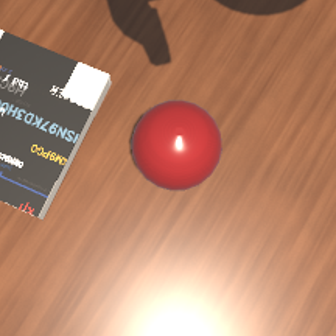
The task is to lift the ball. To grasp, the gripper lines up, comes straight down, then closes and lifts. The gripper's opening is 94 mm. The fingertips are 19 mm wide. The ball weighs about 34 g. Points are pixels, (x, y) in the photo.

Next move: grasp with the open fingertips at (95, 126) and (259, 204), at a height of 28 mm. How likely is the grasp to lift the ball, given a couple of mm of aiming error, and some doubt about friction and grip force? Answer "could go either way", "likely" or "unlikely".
likely
